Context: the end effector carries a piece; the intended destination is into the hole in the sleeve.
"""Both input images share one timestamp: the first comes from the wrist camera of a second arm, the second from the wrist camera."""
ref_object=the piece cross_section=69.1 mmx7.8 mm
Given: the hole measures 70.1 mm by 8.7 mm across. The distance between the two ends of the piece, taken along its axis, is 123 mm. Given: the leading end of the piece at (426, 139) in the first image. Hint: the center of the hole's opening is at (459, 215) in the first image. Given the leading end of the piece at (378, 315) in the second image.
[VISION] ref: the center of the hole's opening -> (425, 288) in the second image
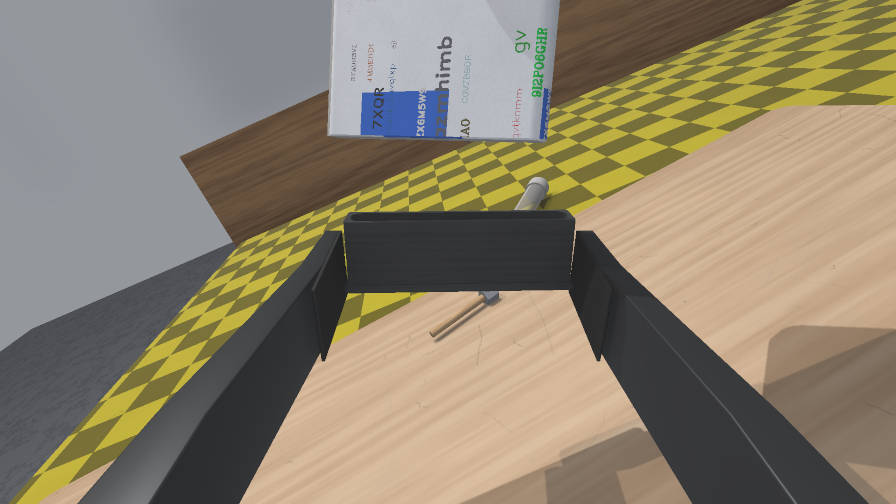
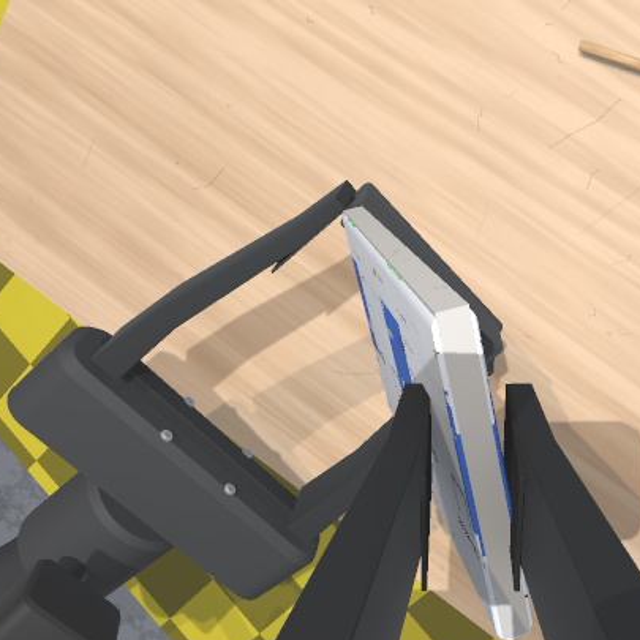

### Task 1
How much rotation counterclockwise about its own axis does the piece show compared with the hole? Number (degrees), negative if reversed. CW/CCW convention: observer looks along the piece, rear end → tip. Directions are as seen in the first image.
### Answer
-31
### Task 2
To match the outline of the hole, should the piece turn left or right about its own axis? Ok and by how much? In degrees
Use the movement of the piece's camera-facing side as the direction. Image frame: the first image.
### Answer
Right, 31 degrees
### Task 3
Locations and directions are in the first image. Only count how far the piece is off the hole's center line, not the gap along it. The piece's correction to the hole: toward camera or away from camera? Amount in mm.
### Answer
Away from camera, 11.3 mm.
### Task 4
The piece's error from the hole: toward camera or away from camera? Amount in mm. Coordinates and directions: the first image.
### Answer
Toward camera, 11.3 mm.
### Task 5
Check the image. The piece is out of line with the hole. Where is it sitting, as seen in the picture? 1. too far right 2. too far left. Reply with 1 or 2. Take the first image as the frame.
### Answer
2
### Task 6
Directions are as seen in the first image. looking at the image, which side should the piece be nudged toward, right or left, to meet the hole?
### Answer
right
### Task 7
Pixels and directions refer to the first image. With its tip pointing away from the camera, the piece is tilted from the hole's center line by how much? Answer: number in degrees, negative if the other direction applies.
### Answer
-13
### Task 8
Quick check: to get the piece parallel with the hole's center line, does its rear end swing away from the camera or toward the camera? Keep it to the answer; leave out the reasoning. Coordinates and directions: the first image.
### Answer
Toward
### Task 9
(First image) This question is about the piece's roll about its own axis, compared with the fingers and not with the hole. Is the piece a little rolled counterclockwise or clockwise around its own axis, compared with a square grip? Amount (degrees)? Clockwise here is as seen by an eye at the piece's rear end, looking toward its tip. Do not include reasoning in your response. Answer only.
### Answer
Counterclockwise, 11 degrees
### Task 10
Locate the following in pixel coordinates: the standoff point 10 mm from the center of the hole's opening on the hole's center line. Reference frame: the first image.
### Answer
(459, 185)
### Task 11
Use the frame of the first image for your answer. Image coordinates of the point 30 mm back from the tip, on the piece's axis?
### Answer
(433, 27)
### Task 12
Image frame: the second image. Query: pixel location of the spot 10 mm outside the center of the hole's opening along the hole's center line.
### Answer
(425, 298)
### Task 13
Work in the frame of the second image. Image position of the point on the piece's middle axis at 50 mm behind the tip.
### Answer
(409, 364)
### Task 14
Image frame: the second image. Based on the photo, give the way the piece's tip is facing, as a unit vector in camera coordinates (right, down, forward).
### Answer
[-0.25, -0.35, 0.90]
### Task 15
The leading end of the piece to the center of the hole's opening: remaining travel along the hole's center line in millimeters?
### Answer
26.1 mm
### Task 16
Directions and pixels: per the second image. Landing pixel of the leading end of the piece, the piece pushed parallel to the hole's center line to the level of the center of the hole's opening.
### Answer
(382, 289)
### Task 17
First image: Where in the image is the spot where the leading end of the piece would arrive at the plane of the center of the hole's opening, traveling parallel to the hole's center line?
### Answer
(428, 226)
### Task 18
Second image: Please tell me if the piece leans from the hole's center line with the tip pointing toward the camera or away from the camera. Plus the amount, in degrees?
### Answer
Away, 7 degrees
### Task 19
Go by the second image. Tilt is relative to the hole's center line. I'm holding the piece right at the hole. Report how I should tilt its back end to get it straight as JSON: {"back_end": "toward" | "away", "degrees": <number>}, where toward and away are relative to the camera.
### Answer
{"back_end": "away", "degrees": 7}
